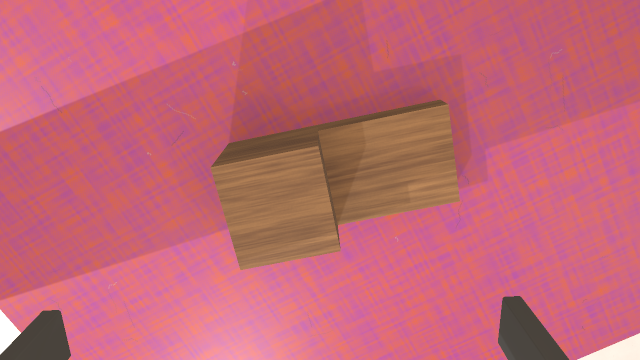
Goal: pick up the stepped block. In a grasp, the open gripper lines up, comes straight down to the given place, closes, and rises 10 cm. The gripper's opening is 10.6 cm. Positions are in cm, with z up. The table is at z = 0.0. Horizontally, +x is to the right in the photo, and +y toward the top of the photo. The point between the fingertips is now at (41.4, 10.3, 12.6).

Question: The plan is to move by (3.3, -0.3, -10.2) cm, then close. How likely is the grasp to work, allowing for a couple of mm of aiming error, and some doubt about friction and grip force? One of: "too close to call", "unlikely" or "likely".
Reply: unlikely
